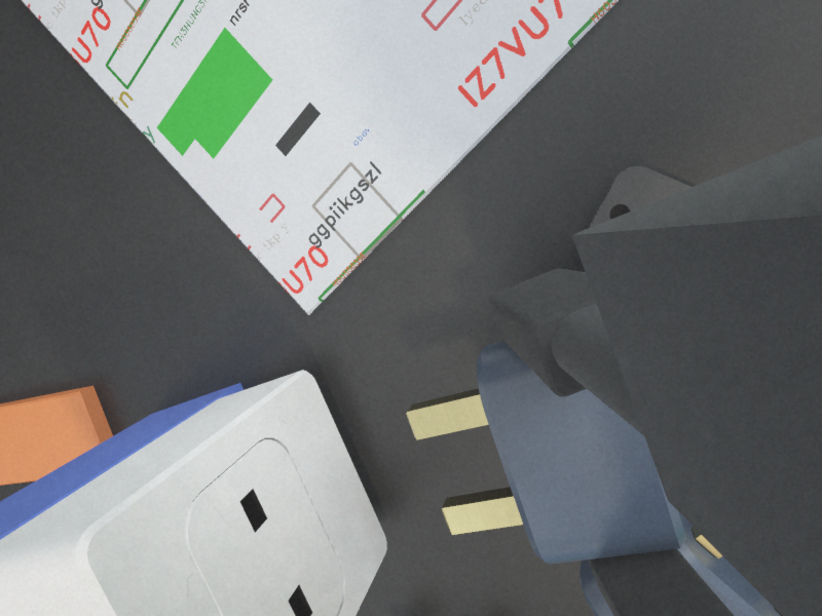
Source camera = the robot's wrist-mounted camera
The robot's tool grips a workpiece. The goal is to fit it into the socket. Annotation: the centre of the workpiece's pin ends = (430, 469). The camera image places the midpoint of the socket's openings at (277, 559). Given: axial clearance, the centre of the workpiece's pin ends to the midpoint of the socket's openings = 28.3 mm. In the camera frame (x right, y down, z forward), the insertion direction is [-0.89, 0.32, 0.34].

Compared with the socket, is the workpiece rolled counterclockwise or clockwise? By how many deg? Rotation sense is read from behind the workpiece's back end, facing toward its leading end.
1° clockwise
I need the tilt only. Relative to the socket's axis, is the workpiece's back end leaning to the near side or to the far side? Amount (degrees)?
1° to the far side
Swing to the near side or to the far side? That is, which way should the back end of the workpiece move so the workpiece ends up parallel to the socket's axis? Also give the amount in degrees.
1° to the near side
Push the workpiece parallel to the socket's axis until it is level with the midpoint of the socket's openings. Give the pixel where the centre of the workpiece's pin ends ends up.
(318, 496)
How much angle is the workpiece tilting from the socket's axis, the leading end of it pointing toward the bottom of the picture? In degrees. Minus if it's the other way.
-2
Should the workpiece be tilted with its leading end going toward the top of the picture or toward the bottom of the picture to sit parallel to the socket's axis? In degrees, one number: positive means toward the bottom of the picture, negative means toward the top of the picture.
+2
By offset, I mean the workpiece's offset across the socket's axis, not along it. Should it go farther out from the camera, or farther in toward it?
Farther in toward the camera, 16.4 mm.
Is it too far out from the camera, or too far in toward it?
Too far out from the camera, 16.4 mm.
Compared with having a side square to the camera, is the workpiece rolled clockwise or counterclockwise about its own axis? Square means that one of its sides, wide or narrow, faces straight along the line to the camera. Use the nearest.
counterclockwise
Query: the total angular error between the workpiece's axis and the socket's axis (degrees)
3
